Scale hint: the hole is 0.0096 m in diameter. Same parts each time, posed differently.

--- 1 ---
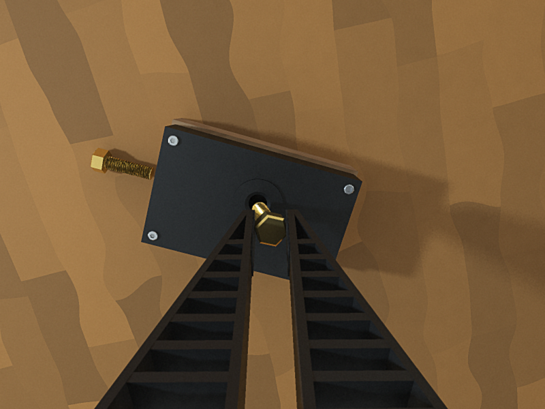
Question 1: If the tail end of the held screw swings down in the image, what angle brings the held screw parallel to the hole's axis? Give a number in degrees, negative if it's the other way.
0

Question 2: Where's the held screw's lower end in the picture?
(259, 209)

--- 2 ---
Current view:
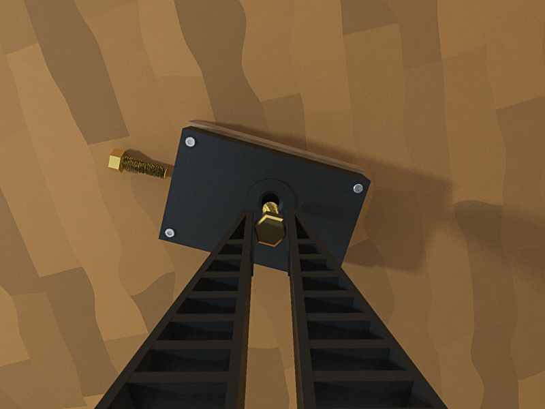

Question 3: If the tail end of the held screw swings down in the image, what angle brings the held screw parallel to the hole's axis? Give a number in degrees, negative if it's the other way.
0

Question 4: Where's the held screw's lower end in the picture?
(270, 209)

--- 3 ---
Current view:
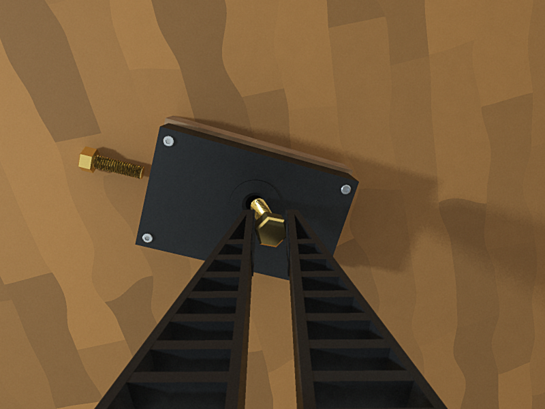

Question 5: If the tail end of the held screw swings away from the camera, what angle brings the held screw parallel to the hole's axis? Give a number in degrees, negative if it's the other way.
-4

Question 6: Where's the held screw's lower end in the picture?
(258, 205)

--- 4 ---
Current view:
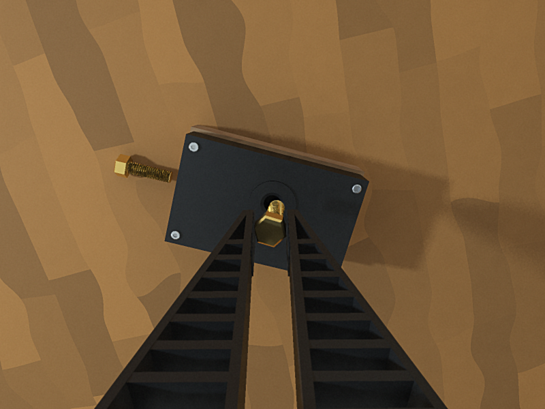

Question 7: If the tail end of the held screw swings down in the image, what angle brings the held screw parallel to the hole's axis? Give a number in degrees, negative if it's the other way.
-2

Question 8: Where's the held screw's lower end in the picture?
(276, 207)

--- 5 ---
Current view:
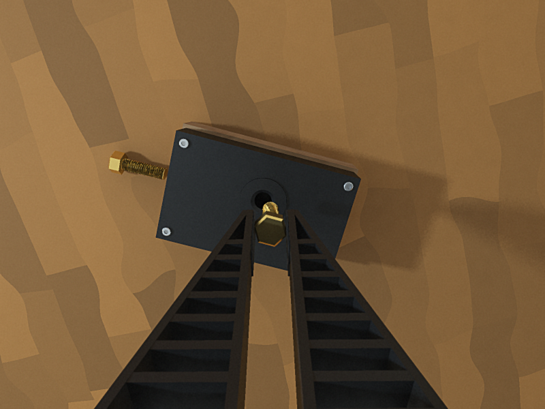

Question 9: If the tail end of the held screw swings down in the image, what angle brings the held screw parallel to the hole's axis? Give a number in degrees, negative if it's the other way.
0

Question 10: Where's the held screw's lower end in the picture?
(270, 209)

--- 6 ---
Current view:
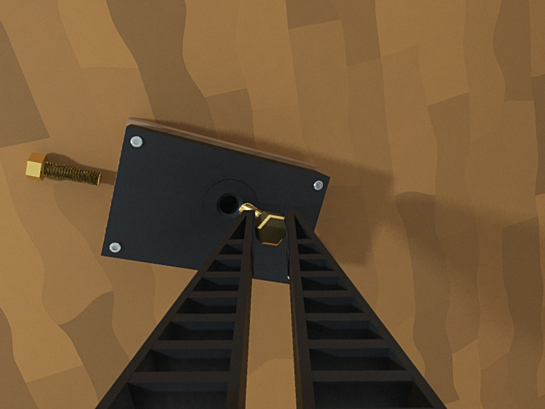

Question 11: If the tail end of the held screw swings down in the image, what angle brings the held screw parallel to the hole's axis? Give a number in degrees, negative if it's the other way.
0

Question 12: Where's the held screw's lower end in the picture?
(246, 210)

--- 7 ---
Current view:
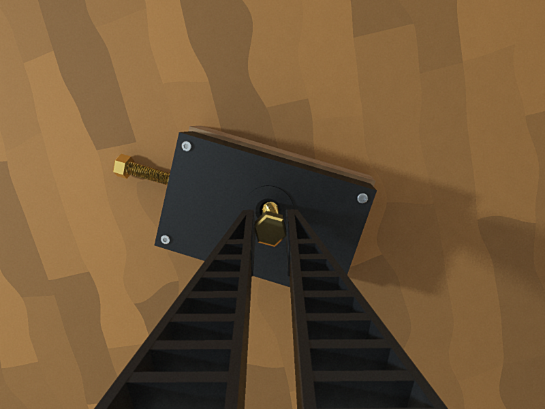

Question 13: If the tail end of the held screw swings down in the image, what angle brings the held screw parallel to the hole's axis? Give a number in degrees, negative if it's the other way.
-2

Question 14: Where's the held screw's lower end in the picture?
(270, 209)

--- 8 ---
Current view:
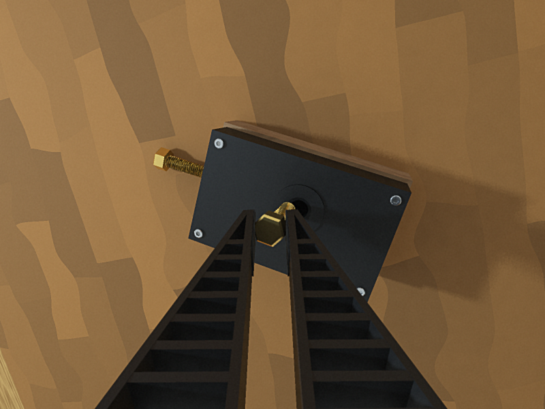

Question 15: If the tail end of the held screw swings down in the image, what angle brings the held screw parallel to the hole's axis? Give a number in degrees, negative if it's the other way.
0

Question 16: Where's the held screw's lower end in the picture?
(287, 209)
